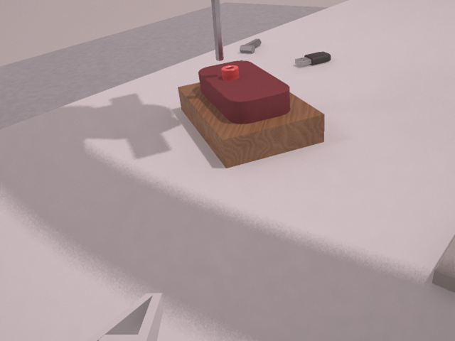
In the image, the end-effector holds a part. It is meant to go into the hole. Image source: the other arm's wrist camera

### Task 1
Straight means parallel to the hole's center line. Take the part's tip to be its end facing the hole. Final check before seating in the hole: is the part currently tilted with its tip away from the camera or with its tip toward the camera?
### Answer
It is tilted with its tip 7.0° away from the camera.

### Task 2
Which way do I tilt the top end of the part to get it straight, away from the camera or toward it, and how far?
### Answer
Away from the camera, 7.0 degrees

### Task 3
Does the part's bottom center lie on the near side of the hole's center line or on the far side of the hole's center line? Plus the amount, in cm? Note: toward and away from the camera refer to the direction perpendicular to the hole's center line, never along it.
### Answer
Unclear from this view: probably between 0.20 cm to the near side and 0.90 cm to the far side. A closer look or another angle would help.

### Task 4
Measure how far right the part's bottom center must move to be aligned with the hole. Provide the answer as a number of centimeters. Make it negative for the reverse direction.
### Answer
0.63

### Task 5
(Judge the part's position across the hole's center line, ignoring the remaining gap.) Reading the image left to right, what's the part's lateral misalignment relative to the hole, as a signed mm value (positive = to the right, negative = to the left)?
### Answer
-6.3 mm

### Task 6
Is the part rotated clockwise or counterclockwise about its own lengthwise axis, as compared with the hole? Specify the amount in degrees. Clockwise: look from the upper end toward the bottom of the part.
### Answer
Hard to tell from this view: probably between 35.0 deg clockwise and 21.0 deg counterclockwise. A closer look or another angle would help.

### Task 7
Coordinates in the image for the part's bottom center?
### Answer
(220, 59)

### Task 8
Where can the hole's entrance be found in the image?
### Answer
(229, 67)

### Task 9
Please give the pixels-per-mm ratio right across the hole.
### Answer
1.4

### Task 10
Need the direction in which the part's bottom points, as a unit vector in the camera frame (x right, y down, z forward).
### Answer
[0.06, 0.80, 0.60]

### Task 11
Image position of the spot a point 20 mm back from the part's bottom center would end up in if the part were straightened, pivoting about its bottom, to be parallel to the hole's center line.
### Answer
(216, 31)

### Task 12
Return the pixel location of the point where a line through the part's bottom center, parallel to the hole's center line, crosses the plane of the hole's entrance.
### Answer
(220, 66)
